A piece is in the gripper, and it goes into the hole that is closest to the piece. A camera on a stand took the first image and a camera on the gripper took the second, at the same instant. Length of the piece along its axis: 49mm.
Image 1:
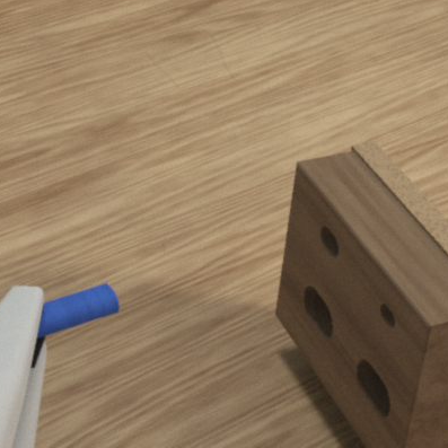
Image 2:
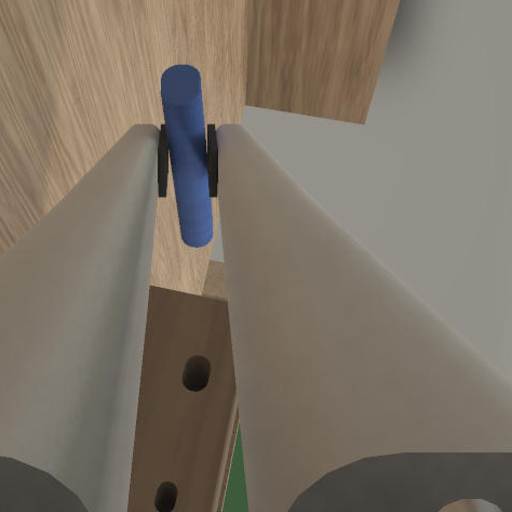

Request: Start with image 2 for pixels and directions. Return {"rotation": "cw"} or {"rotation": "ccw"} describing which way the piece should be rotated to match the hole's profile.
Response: {"rotation": "cw"}
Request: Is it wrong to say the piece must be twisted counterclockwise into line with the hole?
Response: Yes
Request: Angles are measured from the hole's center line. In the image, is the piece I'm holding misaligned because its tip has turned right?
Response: Yes
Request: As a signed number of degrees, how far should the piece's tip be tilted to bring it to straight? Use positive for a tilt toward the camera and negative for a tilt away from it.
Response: +2°
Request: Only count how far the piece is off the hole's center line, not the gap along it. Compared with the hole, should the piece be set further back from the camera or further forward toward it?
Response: Further back
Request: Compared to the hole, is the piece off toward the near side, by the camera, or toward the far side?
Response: Toward the near side, 3 mm.
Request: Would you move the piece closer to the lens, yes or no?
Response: No
